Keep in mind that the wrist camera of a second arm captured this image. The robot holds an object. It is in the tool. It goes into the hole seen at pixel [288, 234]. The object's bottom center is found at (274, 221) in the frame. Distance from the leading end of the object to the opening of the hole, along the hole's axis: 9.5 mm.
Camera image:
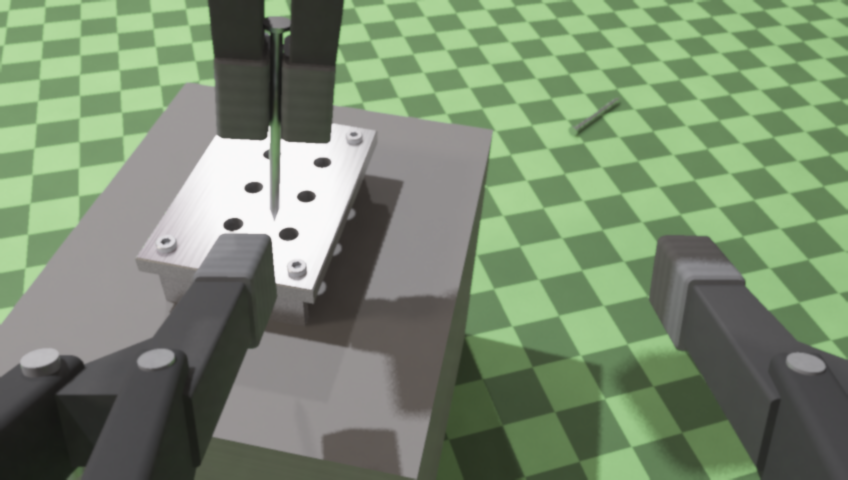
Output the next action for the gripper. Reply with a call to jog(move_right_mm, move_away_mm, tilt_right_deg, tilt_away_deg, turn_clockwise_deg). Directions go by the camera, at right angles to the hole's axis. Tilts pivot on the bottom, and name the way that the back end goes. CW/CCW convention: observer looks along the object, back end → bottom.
jog(3.0, 5.0, -6, -5, 0)
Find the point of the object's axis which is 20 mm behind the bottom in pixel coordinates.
(275, 148)
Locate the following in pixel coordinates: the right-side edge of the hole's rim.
(299, 232)
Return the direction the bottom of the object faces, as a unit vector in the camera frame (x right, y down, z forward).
[-0.13, 0.77, 0.62]
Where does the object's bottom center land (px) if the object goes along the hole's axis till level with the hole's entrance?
(278, 250)
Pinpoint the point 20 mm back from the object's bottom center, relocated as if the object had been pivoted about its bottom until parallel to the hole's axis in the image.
(265, 153)
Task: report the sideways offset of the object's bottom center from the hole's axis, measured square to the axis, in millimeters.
5.8
